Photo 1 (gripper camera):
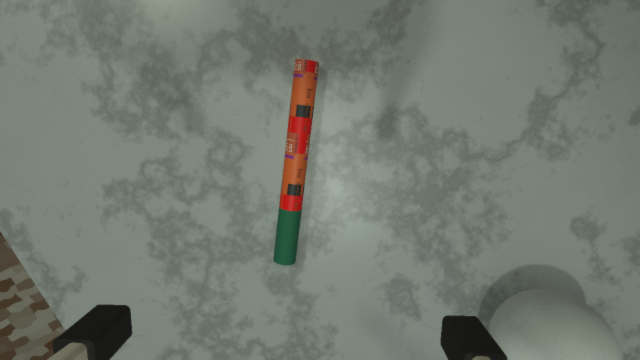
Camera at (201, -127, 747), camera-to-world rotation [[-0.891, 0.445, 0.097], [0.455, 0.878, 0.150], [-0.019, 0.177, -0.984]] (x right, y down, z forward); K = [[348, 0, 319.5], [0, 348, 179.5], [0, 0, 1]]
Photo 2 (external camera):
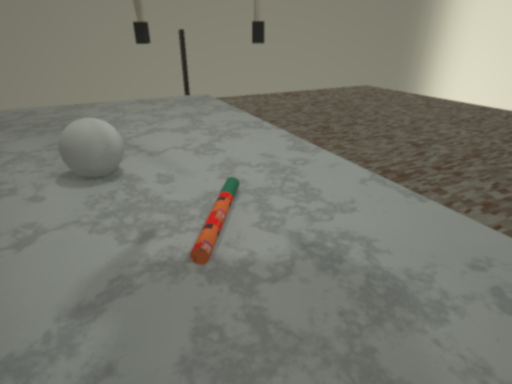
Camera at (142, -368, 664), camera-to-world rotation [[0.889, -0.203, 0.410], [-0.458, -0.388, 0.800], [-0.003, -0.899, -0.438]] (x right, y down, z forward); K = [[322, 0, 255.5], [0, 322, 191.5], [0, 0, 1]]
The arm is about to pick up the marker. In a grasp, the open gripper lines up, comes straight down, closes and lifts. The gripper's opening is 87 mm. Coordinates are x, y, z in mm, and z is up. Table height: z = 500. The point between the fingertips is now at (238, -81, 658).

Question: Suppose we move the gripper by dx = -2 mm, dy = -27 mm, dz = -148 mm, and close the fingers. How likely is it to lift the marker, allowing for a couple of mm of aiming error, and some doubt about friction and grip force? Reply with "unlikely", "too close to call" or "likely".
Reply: too close to call

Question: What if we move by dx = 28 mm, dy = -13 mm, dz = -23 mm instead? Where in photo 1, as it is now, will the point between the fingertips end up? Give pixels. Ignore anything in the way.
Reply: (204, 289)

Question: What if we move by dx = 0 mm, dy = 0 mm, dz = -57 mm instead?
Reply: (300, 249)

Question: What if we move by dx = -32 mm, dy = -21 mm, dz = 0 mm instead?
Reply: (355, 212)

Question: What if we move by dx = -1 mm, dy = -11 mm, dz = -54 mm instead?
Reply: (289, 229)
